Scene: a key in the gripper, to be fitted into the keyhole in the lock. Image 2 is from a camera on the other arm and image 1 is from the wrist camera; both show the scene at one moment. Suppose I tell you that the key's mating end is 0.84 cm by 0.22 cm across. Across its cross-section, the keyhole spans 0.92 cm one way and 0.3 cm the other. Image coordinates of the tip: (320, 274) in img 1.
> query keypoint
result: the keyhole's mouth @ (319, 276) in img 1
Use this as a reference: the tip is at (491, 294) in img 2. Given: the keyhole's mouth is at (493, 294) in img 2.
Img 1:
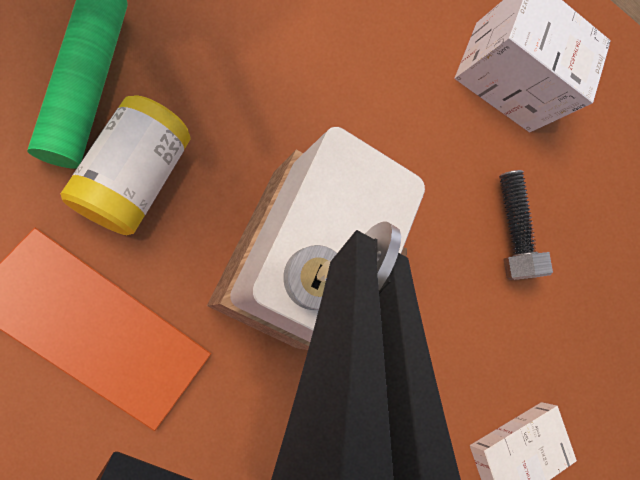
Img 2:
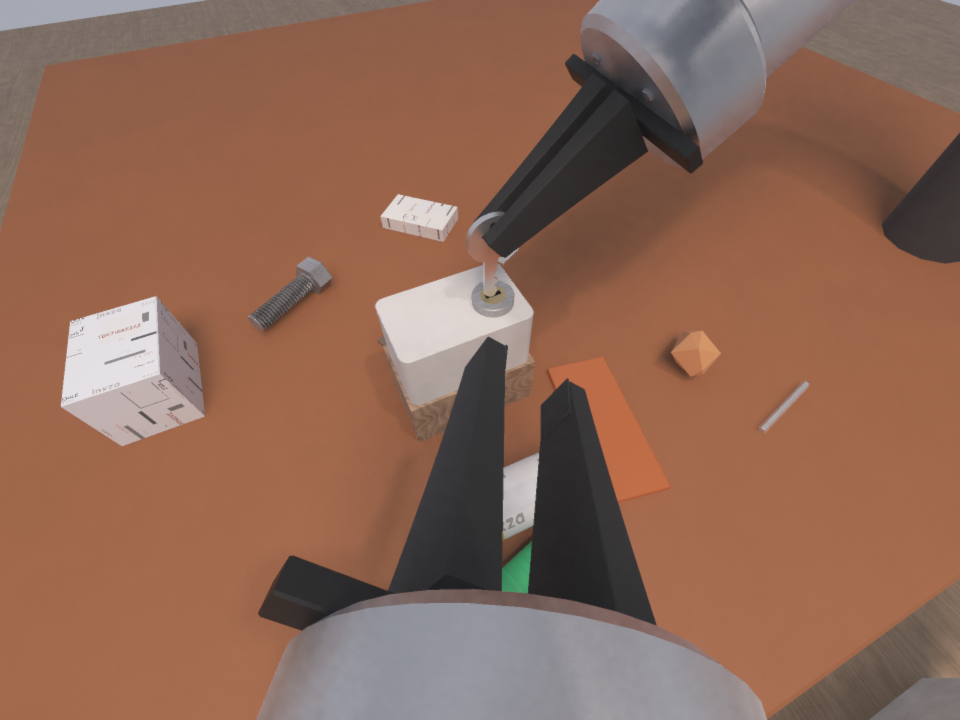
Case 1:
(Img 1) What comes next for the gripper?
Shift the key 0.9 mm down in the image and 0.7 mm towards the camera. Then push it straight in.
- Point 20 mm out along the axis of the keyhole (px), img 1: (341, 272)
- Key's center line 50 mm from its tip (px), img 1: (388, 258)
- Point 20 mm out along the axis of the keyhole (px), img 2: (493, 266)
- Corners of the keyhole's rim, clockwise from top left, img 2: (484, 295), (499, 290), (501, 293), (486, 298)
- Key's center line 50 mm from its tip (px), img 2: (491, 217)
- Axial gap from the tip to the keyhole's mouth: 0.2 mm
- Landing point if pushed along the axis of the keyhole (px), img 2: (491, 295)
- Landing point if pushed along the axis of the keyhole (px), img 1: (320, 274)

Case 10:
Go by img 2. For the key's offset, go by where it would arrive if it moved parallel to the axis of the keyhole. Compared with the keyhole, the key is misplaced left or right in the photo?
Left

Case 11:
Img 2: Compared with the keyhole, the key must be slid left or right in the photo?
Right
